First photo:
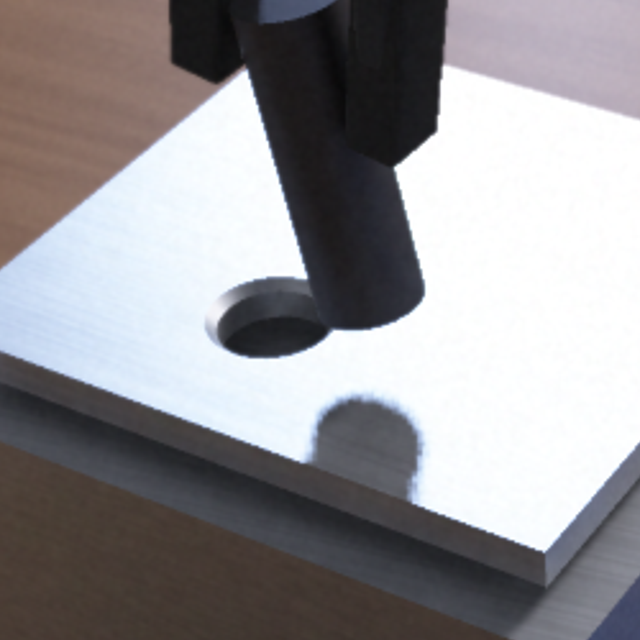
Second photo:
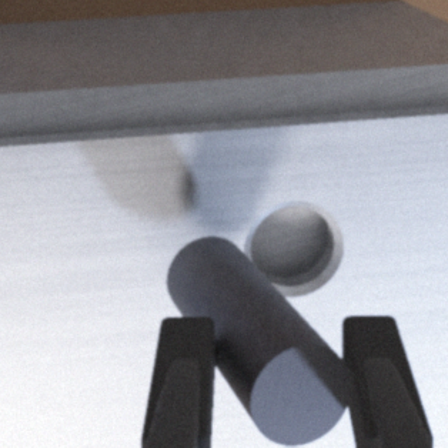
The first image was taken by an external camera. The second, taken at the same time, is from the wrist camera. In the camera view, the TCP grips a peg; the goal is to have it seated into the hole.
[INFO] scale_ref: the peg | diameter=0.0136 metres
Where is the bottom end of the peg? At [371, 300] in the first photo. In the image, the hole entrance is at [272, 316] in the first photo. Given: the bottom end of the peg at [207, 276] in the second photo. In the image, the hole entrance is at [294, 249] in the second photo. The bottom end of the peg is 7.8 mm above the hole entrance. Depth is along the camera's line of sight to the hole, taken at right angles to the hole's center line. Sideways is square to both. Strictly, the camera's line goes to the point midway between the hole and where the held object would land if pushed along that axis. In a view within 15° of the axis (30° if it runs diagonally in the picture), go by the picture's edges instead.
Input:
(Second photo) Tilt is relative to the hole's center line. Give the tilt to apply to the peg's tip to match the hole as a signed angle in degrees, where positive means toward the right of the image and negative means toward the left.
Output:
+10°

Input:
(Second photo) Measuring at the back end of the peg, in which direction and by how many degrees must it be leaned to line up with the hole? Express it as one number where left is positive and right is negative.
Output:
+10°

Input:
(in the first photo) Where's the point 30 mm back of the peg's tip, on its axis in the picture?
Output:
[310, 78]

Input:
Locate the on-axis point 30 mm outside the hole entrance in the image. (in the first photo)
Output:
[244, 111]

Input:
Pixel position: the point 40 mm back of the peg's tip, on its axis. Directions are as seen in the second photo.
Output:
[301, 395]

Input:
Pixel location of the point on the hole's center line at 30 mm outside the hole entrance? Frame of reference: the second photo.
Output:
[335, 327]

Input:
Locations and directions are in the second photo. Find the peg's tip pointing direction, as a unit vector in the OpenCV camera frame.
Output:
[-0.32, -0.18, 0.93]

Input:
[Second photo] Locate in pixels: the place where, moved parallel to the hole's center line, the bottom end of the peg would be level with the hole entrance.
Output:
[202, 258]

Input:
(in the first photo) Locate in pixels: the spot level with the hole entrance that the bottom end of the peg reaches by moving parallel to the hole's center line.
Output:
[377, 351]
